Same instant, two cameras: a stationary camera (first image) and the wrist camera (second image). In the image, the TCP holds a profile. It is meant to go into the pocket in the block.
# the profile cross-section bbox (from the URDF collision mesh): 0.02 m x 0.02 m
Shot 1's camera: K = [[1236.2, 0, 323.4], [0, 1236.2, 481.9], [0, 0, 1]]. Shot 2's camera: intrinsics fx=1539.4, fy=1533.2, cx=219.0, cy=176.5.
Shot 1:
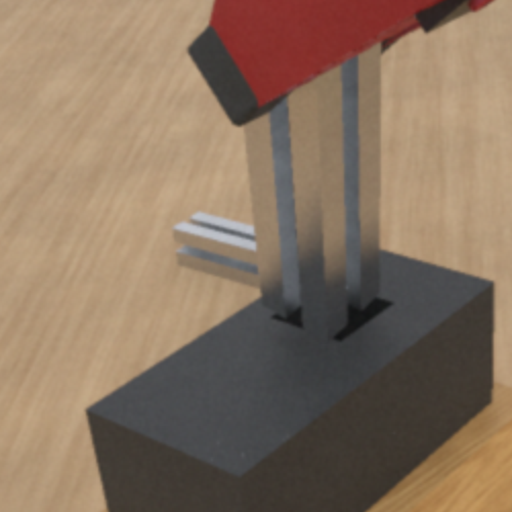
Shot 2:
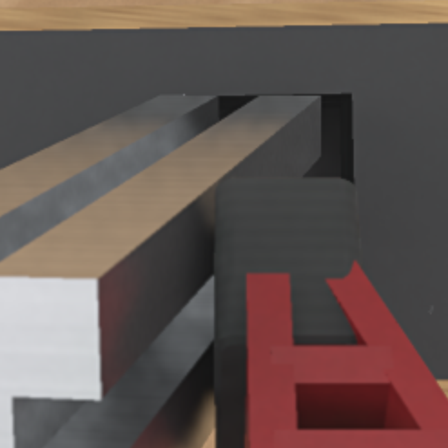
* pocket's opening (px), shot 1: (332, 310)
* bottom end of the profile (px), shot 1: (321, 298)
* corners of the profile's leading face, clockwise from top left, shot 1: (261, 305), (314, 257), (379, 292), (327, 342)
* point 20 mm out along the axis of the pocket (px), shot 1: (327, 234)
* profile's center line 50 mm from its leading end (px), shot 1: (312, 125)
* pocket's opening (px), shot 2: (268, 180)
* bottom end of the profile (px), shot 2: (240, 175)
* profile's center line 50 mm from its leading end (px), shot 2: (140, 263)
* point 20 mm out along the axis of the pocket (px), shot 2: (274, 172)
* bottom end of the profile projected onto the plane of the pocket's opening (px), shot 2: (240, 177)
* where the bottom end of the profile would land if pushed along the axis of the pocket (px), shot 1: (322, 315)
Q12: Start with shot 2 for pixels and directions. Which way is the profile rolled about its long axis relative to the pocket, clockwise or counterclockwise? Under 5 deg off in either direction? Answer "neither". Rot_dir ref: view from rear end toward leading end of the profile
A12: neither
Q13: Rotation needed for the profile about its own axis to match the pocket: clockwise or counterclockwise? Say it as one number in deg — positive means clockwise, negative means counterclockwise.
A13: -1
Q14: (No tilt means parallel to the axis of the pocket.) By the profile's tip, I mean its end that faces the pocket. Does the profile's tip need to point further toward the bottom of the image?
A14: Yes
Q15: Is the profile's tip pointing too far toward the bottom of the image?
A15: No
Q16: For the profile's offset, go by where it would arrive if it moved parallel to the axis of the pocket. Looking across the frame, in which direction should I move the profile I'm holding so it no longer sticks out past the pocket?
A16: To the right.
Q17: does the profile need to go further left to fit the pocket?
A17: no
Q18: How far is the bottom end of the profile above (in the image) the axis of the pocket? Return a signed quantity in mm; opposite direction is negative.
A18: +0.4
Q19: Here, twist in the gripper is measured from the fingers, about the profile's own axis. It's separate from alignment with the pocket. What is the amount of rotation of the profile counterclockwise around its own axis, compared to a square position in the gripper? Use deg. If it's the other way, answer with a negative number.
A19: +1
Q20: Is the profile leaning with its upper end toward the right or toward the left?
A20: Its upper end is leaning toward the left.
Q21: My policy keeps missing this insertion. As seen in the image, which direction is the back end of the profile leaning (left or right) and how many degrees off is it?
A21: Left, 12 degrees
